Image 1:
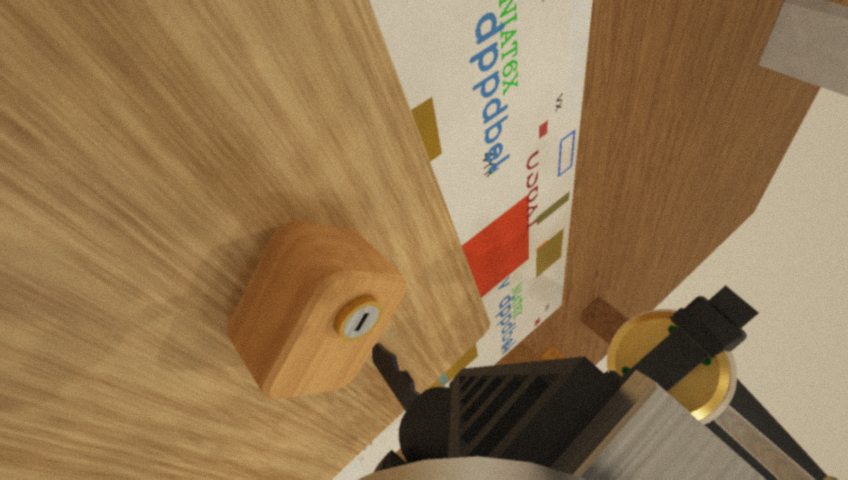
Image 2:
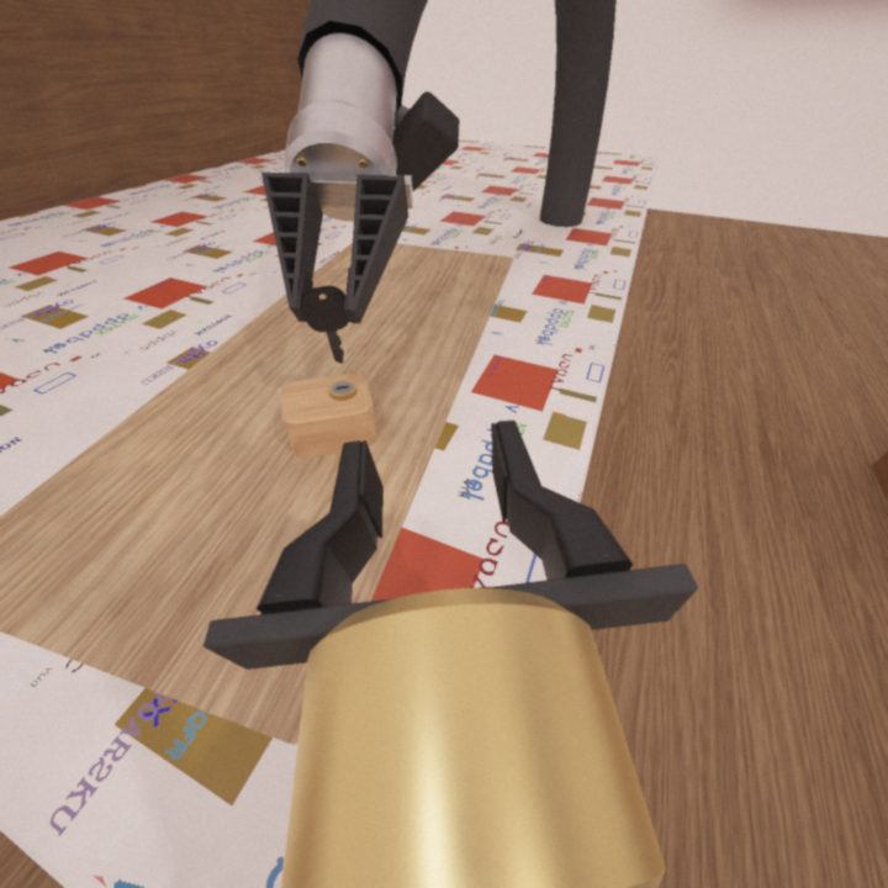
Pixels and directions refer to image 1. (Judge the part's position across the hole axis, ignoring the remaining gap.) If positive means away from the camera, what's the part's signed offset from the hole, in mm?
-6.4 mm
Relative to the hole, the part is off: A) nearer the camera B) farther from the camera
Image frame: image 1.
A
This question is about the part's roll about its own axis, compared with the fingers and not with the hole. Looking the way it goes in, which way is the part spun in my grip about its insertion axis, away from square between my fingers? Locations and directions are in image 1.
Counterclockwise
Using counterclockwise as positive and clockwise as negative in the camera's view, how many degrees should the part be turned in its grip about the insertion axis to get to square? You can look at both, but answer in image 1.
-17°
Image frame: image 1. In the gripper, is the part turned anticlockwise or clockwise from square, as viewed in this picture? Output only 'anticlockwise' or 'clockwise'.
anticlockwise
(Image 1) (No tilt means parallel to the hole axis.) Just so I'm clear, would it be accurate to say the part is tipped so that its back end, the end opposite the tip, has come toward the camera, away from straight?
No
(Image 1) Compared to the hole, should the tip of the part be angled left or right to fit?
Left.
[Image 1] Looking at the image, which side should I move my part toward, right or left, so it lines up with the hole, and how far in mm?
Right, 1.4 mm
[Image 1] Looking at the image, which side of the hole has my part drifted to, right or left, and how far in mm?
Left, 1.4 mm
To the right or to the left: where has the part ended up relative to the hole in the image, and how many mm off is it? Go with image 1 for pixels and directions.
To the left, 1.4 mm
